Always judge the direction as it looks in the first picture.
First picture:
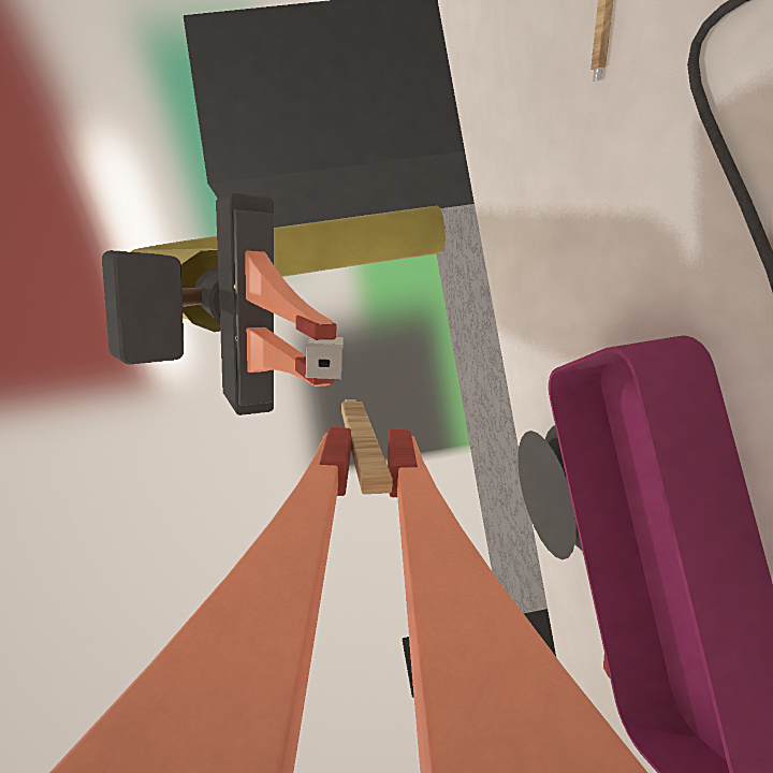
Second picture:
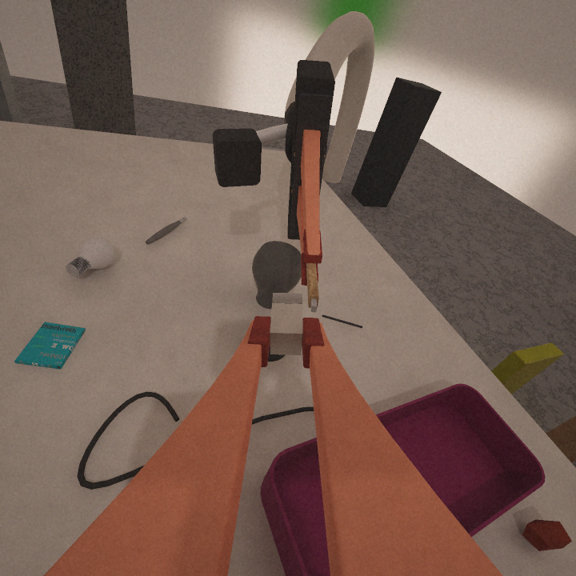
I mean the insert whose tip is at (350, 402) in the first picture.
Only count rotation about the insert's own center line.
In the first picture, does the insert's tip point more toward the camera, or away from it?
away
